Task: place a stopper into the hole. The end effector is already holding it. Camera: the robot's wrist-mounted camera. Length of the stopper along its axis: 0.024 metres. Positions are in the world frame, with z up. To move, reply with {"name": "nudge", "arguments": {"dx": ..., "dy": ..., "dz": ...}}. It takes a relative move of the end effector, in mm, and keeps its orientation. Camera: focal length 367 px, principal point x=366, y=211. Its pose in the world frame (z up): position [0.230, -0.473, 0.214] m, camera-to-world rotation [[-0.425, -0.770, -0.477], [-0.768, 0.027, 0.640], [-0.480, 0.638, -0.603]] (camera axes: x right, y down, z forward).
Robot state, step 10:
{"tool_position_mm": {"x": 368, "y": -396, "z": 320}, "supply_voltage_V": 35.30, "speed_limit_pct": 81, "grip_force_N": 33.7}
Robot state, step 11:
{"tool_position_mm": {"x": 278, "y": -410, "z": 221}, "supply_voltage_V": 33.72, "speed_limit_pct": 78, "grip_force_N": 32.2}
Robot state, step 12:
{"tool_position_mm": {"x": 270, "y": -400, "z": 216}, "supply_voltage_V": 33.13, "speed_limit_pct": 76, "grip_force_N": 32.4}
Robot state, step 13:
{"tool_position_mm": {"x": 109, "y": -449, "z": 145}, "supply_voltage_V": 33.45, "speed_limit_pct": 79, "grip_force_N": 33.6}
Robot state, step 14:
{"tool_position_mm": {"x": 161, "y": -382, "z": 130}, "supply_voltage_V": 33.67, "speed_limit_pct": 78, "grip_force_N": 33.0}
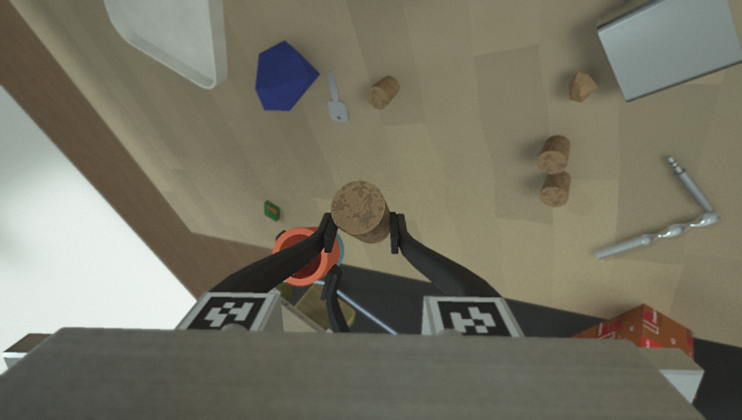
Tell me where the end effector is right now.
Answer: {"x": 161, "y": -382, "z": 130}
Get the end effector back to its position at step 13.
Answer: {"name": "nudge", "arguments": {"dx": -52, "dy": -67, "dz": 15}}
